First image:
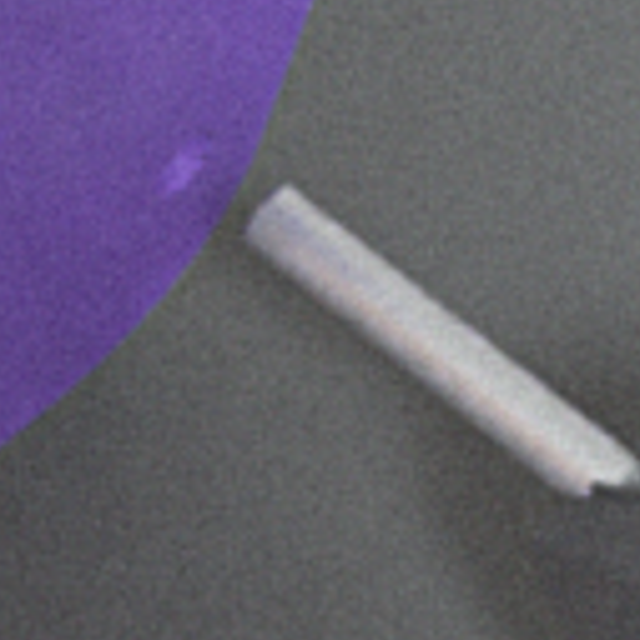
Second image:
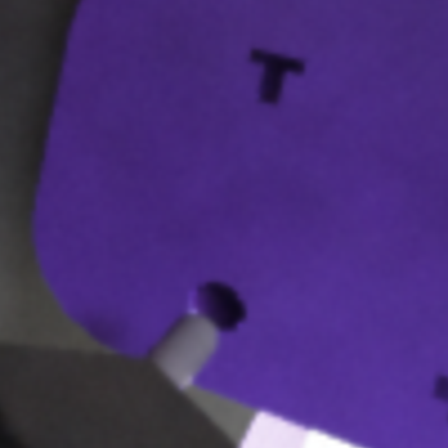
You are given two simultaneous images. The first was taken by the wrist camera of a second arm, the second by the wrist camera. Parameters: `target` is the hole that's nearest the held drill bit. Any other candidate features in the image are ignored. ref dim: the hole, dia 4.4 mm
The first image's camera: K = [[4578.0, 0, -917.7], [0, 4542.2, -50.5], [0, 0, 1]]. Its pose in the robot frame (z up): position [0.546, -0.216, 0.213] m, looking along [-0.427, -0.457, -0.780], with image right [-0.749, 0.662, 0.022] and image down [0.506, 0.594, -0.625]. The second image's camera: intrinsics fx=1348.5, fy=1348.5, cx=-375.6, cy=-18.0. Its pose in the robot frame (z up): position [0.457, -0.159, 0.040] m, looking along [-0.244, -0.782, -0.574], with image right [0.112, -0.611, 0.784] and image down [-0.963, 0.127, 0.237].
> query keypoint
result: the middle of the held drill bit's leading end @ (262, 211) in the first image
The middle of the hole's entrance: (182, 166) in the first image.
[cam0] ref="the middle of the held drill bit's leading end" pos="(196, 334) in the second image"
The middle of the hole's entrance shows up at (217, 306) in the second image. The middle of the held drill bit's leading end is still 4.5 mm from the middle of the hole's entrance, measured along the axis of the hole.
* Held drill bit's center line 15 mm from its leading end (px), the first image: (492, 392)
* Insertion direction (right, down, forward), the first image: [-0.66, -0.59, 0.46]
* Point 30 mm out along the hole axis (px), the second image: (104, 439)
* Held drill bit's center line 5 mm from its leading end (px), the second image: (179, 353)
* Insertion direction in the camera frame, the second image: [0.61, -0.13, 0.78]
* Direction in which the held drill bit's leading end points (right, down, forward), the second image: [0.61, -0.13, 0.78]
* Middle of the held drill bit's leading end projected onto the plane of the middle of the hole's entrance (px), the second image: (210, 317)
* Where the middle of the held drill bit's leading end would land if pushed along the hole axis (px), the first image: (195, 158)

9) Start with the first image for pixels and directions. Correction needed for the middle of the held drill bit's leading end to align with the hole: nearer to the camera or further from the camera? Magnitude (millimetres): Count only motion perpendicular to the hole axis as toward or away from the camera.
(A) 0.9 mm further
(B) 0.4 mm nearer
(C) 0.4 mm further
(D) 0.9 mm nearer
D

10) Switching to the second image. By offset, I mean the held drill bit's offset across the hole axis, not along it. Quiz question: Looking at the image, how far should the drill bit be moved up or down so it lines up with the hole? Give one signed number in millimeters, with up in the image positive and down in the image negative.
+1.1 mm

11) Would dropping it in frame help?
No
